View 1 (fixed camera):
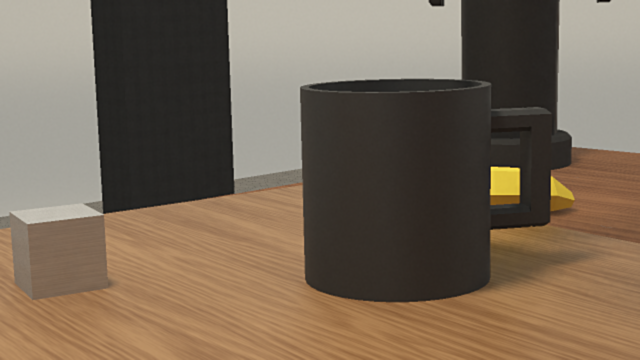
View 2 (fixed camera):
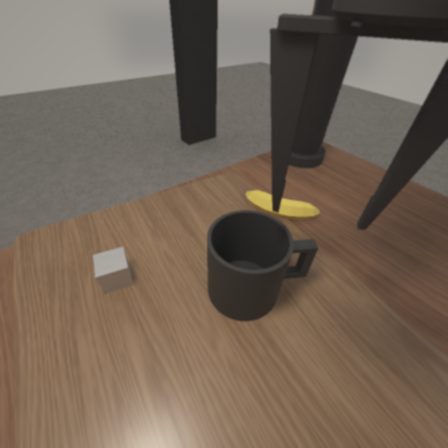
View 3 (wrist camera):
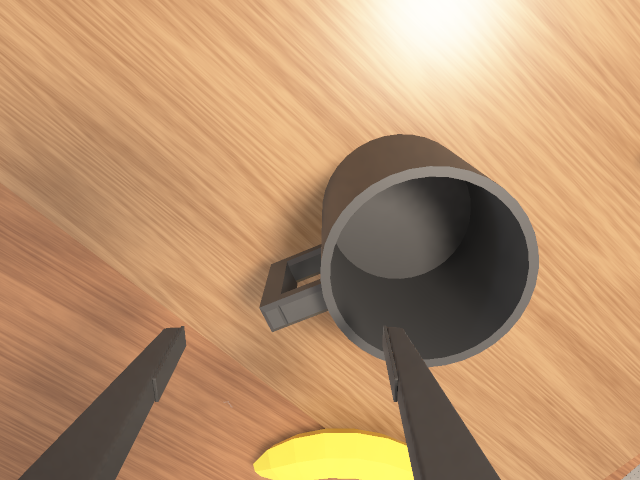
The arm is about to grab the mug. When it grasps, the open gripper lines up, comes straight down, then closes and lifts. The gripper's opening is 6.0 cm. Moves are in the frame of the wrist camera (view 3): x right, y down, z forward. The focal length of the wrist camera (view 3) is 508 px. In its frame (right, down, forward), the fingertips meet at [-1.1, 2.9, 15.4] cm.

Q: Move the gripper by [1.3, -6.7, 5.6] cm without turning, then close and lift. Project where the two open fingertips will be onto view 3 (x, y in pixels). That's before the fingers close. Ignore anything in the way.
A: [251, 148] and [396, 147]

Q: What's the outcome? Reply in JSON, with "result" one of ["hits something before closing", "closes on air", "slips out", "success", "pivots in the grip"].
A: {"result": "hits something before closing"}

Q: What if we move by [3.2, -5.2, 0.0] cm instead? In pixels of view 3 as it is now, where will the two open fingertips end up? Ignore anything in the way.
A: [291, 165] and [488, 164]

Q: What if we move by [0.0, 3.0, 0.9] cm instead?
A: [192, 424] and [379, 424]

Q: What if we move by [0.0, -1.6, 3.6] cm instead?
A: [211, 274] and [370, 273]
